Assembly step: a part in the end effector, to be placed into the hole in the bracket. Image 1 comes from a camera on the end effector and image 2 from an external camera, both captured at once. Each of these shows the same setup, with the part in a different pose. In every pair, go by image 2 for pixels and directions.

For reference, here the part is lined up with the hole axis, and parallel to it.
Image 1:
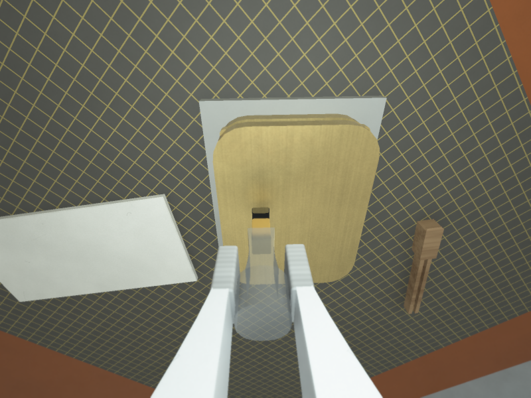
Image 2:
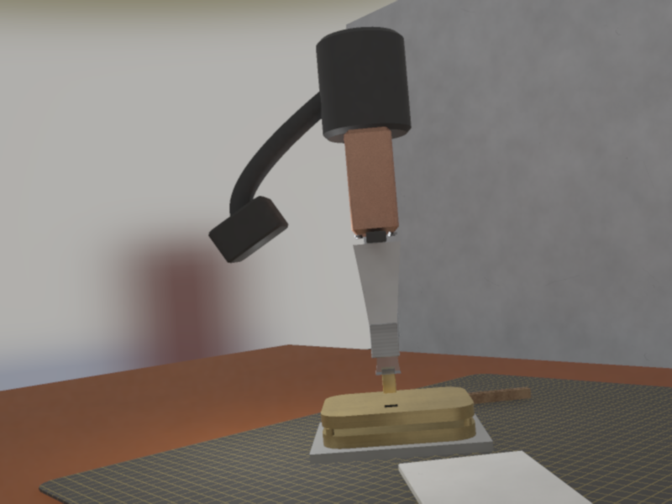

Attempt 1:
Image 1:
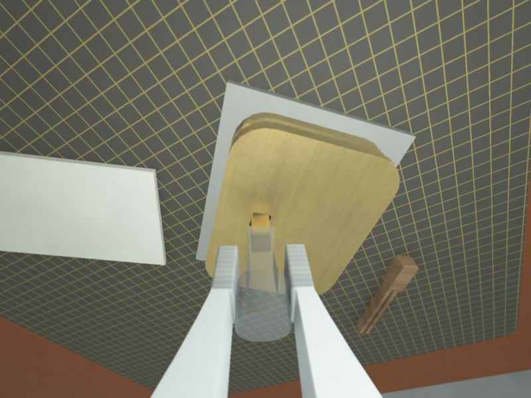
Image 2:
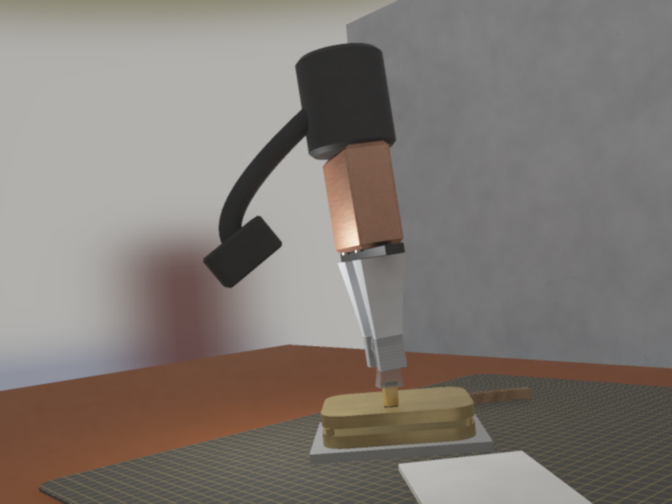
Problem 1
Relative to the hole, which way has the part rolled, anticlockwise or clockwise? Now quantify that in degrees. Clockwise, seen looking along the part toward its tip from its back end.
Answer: Anticlockwise, 16 degrees
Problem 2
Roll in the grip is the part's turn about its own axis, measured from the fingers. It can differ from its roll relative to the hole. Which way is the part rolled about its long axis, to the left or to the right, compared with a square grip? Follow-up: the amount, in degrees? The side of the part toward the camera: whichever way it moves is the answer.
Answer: 0 degrees
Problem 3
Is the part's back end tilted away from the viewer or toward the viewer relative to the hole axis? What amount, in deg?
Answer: Away, 2 degrees
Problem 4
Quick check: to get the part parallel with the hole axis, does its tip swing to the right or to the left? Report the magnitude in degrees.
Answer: Right, 1 degree

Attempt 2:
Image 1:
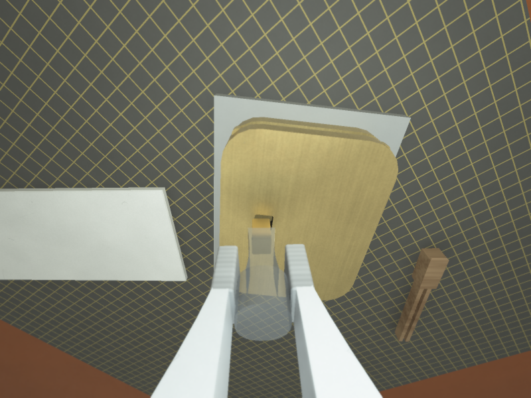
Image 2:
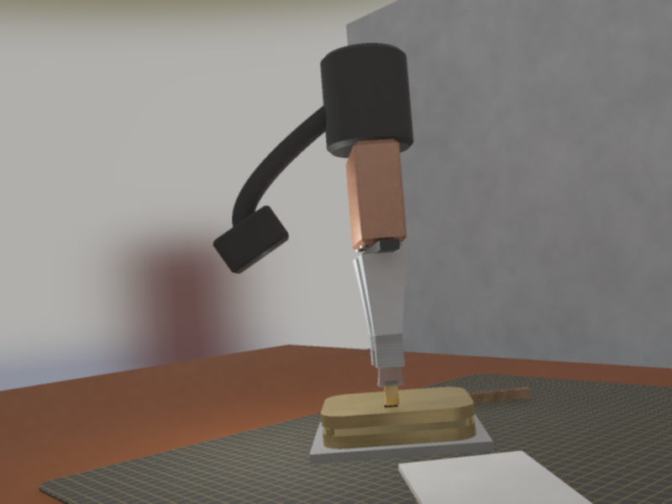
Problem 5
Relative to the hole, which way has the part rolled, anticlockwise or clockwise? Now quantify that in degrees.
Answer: Anticlockwise, 5 degrees
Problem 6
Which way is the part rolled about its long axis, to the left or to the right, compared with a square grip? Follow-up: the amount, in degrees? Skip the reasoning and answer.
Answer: Left, 1 degree
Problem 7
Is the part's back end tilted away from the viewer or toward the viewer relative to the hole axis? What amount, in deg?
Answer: Away, 3 degrees
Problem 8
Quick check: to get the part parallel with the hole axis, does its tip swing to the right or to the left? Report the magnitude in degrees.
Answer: 0 degrees

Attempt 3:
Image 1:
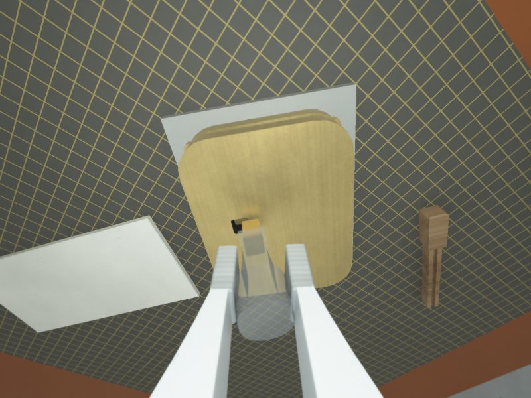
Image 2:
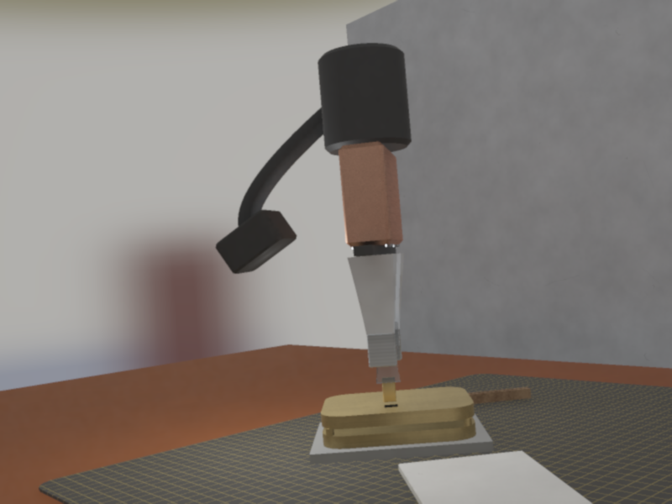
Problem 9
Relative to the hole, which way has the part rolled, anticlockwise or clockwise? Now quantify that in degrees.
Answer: Clockwise, 2 degrees
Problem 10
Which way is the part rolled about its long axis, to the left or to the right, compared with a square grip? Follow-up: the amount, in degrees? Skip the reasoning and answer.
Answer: Right, 7 degrees
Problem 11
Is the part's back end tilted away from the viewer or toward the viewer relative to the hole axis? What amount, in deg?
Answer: Away, 7 degrees
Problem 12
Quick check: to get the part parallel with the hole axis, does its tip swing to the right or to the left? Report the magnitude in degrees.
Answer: 0 degrees

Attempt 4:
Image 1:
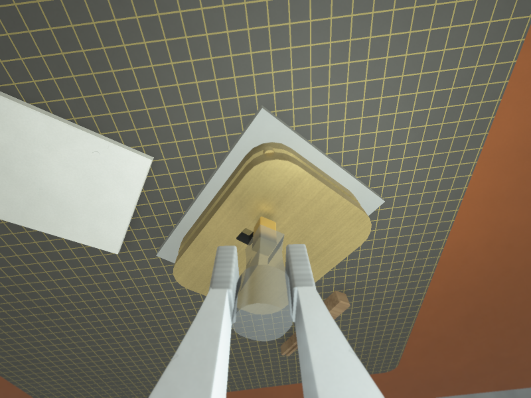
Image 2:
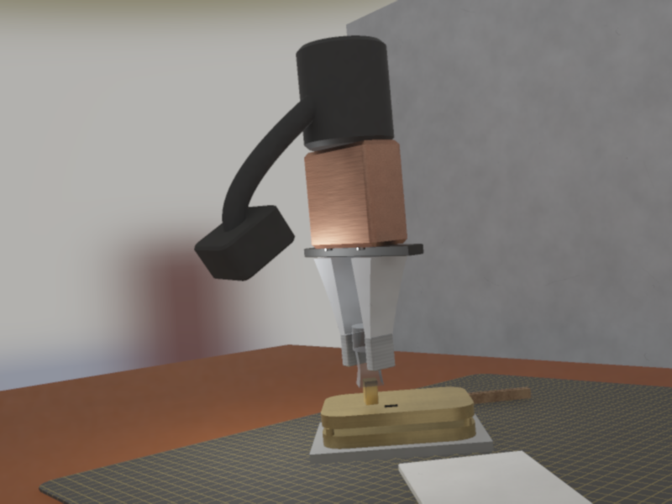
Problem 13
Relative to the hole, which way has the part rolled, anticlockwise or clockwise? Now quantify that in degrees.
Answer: Anticlockwise, 11 degrees
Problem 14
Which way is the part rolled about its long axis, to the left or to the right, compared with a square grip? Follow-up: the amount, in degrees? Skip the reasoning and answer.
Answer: Left, 27 degrees
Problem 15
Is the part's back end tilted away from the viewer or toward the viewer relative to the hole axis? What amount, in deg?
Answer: Toward, 5 degrees
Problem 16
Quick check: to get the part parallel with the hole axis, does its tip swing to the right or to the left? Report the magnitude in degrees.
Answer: Right, 1 degree

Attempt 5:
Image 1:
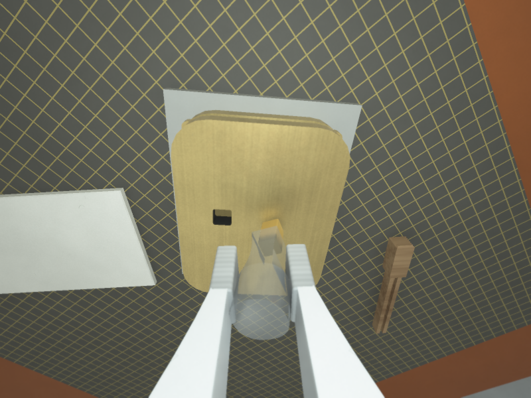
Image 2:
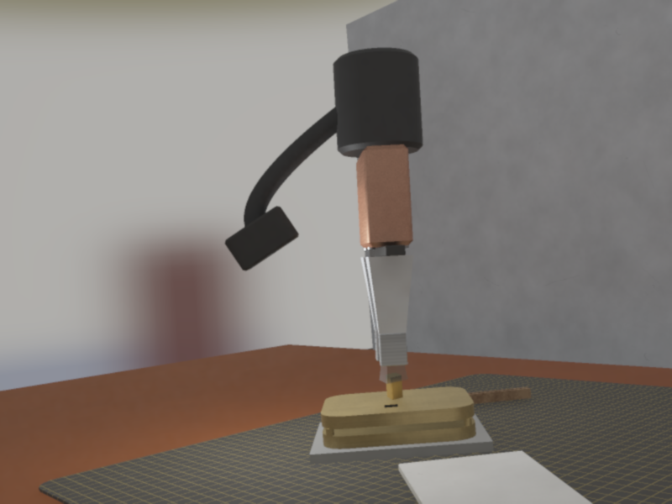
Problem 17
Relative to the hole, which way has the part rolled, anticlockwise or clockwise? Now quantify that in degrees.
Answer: Anticlockwise, 26 degrees
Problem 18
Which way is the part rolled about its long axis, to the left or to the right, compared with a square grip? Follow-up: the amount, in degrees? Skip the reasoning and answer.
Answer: Right, 20 degrees
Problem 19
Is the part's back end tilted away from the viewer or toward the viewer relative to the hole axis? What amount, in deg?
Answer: Toward, 8 degrees
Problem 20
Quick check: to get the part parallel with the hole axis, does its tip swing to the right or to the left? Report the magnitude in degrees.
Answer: 0 degrees
